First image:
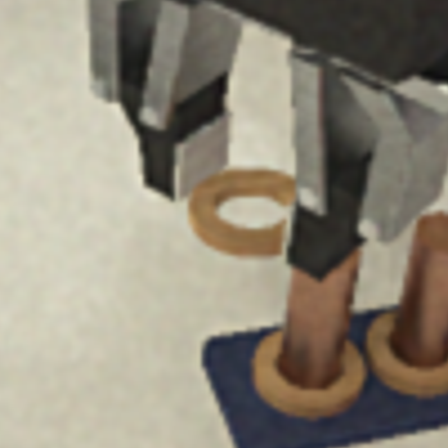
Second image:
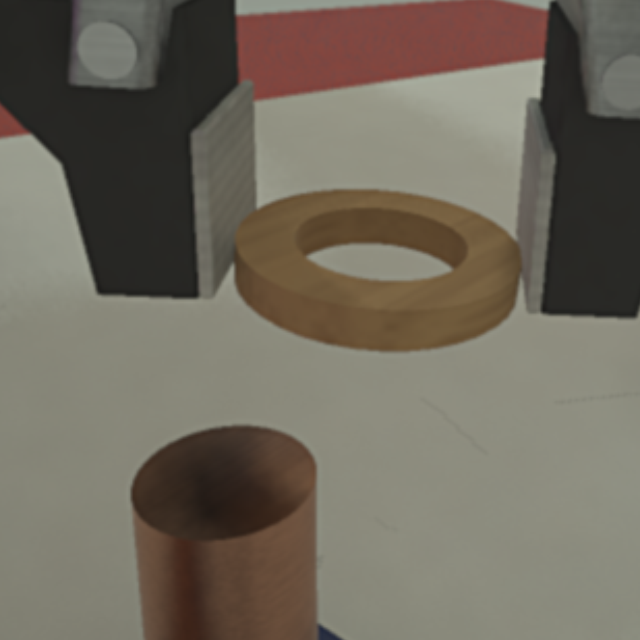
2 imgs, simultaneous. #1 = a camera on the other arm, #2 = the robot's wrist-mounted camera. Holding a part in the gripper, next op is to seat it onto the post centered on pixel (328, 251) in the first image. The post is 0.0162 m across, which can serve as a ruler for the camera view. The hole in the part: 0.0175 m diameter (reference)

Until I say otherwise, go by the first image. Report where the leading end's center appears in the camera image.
(252, 219)

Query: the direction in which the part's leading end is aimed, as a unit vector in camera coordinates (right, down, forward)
[0.02, 0.75, 0.66]

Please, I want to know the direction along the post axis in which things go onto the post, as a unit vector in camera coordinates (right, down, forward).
[-0.02, 0.72, 0.70]

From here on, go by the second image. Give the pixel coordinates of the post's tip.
(226, 477)

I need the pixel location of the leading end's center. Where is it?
(379, 279)

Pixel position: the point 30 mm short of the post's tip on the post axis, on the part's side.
(212, 164)

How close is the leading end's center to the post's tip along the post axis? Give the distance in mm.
12.8 mm

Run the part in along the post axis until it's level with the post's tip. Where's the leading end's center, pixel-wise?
(376, 387)

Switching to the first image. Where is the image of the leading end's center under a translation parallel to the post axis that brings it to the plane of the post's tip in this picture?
(247, 261)

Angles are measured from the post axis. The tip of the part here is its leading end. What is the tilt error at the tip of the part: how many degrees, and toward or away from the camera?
2° toward the camera

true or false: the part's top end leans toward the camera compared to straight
false

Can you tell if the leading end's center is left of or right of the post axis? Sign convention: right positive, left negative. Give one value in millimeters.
-18.5

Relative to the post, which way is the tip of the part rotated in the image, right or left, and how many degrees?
Right, 3 degrees

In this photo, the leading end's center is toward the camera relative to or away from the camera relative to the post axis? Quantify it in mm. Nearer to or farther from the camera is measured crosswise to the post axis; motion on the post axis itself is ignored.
toward, 7.5 mm

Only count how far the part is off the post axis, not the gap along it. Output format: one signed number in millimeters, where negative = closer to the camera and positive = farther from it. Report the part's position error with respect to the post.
-7.5

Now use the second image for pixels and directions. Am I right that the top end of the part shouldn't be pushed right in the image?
Yes

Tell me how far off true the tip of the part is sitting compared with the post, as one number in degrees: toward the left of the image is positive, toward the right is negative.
4°

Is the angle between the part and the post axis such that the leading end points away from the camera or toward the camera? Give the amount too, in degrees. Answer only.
away, 1°

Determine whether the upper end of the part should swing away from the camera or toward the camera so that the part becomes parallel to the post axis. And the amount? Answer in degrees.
away, 1°
